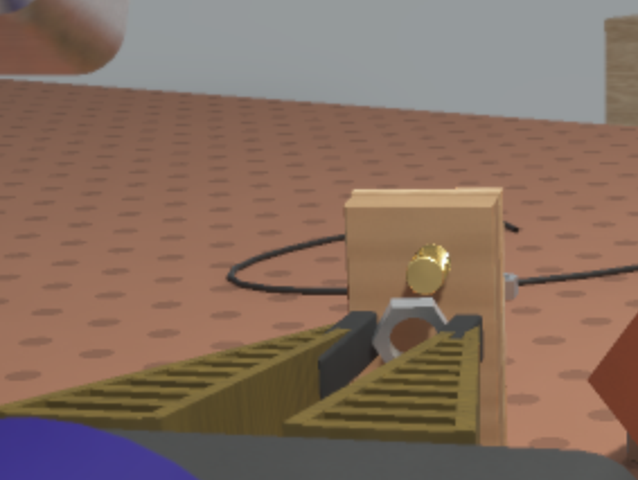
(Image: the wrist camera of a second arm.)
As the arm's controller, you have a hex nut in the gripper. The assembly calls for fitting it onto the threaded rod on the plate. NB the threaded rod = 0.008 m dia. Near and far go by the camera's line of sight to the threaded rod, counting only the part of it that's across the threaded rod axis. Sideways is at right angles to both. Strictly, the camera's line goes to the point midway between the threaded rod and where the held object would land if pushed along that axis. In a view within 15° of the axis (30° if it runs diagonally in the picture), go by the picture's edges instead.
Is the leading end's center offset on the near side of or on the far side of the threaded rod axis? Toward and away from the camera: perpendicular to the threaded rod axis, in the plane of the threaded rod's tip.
Far side
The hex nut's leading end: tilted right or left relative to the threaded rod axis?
Left
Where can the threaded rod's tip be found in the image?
(424, 276)
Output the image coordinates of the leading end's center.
(412, 331)
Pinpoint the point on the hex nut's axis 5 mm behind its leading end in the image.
(413, 339)
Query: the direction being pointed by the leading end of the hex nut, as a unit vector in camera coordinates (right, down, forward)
[-0.11, -0.22, 0.97]
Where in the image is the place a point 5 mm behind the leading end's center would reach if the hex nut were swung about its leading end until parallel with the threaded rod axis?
(409, 338)
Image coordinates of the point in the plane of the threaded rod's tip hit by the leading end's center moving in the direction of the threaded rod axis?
(431, 296)
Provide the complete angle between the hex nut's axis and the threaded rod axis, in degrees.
8.7
